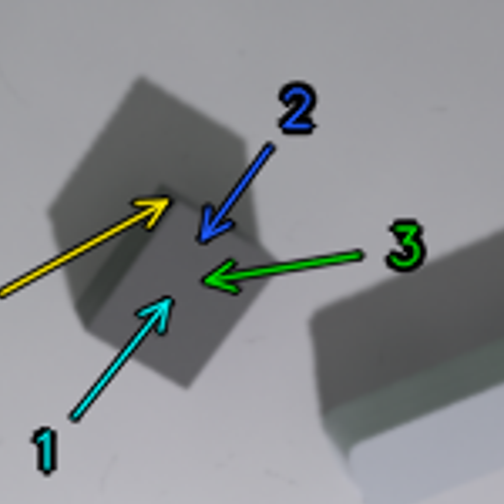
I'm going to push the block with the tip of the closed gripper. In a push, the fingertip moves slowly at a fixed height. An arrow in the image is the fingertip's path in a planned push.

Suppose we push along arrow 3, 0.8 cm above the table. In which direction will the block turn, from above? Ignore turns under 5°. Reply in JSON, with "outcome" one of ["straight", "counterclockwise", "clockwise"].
{"outcome": "counterclockwise"}
